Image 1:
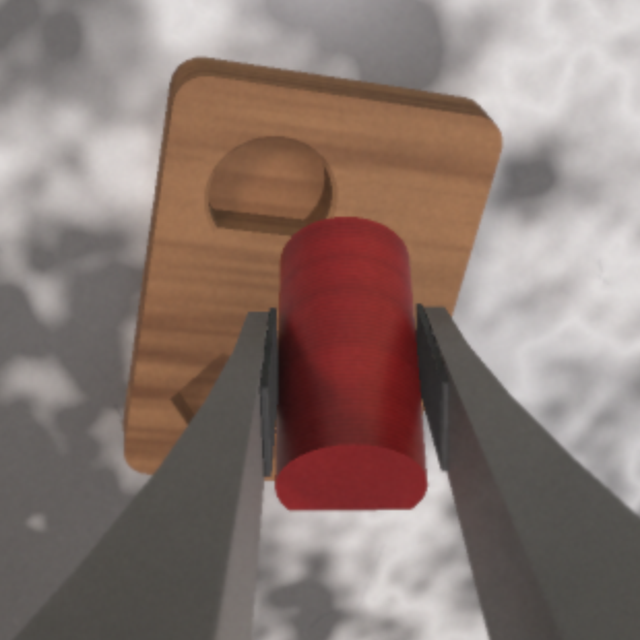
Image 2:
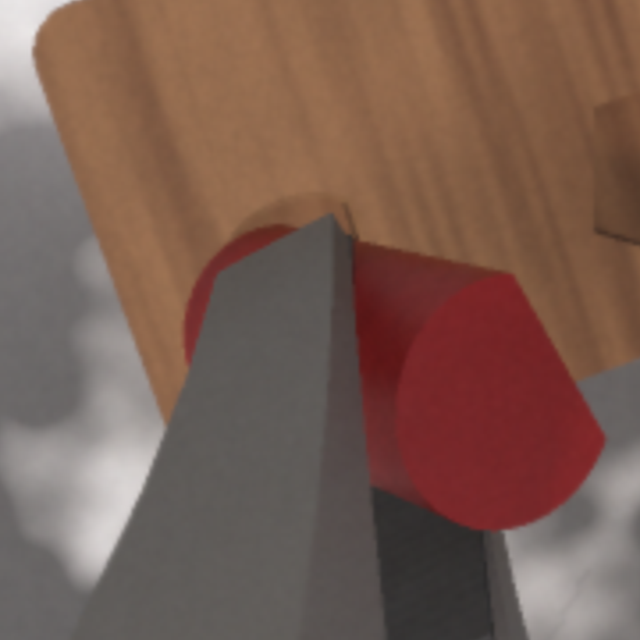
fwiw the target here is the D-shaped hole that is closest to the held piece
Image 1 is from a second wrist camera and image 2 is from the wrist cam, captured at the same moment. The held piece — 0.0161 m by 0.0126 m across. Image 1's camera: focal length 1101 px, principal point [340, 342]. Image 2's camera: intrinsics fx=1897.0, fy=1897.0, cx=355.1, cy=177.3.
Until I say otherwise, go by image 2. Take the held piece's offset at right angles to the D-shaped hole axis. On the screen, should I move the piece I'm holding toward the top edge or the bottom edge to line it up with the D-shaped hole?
bottom
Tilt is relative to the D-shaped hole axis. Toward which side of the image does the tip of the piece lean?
Left
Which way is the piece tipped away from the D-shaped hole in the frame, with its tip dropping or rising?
dropping
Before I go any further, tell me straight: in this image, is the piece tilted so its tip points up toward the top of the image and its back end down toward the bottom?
No
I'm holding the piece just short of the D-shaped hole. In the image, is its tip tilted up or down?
Down
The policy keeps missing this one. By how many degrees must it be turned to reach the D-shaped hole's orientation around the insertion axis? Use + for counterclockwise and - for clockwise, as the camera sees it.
-14°
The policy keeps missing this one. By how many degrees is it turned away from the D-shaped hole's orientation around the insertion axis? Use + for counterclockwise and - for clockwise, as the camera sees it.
14°
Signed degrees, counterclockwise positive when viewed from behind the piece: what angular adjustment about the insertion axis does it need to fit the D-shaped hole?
-14
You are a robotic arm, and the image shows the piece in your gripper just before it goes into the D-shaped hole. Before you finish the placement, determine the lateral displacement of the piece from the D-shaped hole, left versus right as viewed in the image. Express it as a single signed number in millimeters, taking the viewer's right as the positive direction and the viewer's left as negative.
-5.9 mm
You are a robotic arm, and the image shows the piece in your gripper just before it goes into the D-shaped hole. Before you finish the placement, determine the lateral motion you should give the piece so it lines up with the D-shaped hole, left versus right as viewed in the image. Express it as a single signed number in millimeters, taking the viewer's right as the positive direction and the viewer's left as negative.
+5.9 mm
